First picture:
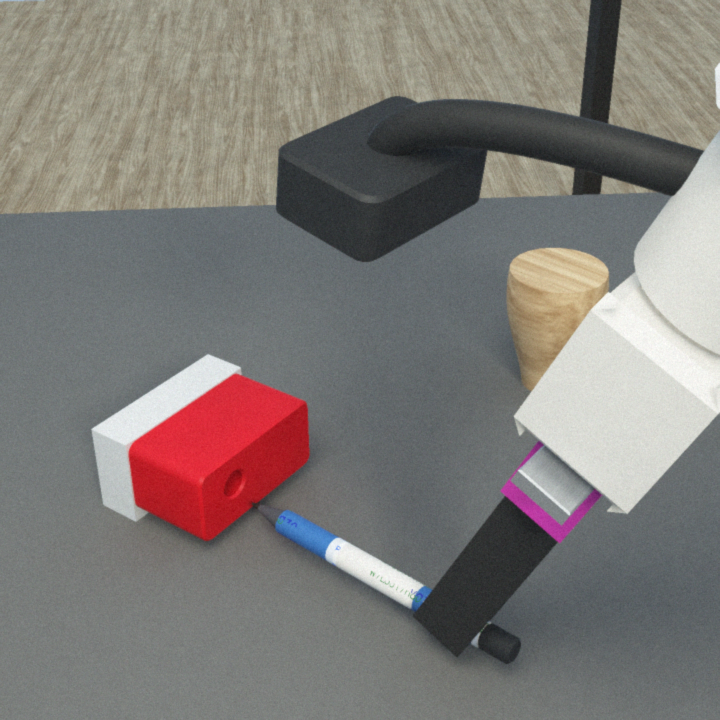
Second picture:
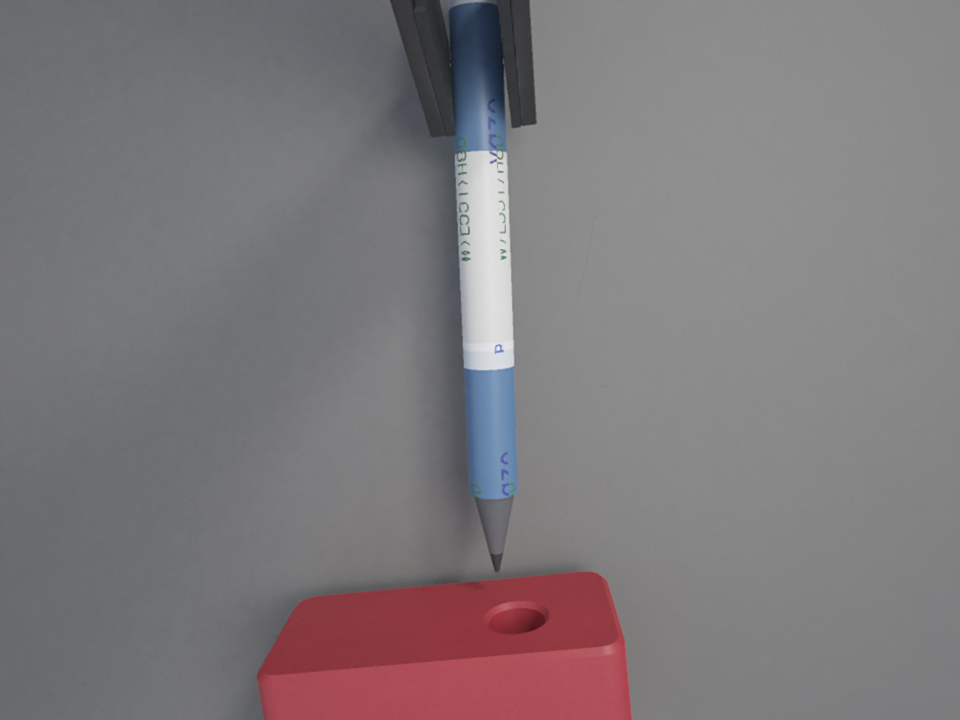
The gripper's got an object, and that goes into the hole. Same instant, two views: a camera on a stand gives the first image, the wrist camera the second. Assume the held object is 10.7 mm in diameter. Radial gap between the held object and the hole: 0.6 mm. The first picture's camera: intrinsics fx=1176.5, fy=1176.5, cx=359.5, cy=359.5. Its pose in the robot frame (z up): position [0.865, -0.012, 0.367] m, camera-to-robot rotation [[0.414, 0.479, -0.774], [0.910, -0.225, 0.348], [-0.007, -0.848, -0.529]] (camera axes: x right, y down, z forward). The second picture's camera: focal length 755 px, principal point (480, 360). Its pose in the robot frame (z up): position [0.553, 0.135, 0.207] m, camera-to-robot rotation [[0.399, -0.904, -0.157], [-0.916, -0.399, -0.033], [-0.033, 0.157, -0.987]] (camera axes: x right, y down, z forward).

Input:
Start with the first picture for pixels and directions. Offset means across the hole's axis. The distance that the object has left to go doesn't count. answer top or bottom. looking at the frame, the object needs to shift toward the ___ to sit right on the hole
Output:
top
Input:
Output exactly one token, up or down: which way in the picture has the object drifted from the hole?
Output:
down
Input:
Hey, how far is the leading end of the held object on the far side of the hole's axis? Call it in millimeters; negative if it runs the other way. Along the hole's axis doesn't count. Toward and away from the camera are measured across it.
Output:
10
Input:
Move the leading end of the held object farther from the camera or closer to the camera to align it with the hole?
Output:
closer
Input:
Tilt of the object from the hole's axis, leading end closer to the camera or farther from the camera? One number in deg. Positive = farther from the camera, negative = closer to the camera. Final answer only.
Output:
2.3
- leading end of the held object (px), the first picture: (252, 503)
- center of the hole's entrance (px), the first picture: (235, 484)
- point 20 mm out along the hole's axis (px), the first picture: (271, 501)
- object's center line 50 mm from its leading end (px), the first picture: (341, 553)
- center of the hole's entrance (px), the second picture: (516, 617)
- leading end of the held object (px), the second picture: (497, 571)
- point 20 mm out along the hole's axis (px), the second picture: (506, 526)
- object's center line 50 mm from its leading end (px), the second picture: (488, 347)
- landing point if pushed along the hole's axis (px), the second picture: (500, 596)
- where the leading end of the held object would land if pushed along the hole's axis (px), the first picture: (241, 498)
